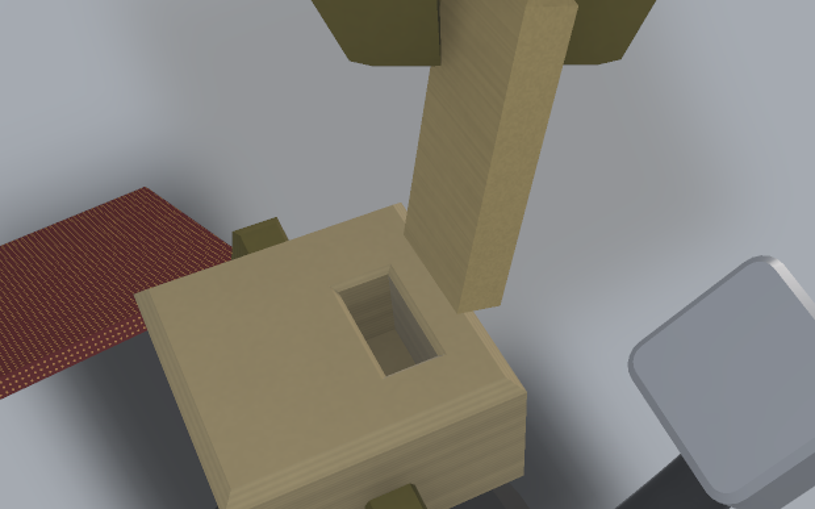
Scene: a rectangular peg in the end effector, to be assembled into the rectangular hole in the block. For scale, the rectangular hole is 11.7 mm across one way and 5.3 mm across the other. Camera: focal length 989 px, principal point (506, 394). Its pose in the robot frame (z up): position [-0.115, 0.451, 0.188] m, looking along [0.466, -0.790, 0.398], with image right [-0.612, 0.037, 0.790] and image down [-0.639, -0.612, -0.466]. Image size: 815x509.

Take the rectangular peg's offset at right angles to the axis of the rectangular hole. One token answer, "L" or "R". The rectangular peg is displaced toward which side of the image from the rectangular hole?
R
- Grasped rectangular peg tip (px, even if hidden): (449, 275)

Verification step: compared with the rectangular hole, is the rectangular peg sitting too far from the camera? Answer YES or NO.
NO
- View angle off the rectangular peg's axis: 52.0 deg
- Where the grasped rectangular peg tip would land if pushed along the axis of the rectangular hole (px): (454, 367)

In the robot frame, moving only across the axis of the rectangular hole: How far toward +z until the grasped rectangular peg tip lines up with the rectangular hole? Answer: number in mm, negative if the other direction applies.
-1.7

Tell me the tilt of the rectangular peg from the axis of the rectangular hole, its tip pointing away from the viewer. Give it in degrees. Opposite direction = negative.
-7.0

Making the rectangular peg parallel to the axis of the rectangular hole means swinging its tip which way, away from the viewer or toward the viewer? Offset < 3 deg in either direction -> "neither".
Away
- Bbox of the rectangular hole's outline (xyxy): [337, 269, 437, 372]
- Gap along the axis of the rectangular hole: 12.3 mm

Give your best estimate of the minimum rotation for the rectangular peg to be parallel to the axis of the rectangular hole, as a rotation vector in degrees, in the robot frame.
[-14, 0, 0]
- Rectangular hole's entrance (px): (386, 319)

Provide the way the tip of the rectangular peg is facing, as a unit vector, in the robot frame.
[0.00, -0.98, -0.21]
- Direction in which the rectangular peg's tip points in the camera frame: [-0.20, 0.69, 0.69]
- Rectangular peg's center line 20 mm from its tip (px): (497, 46)
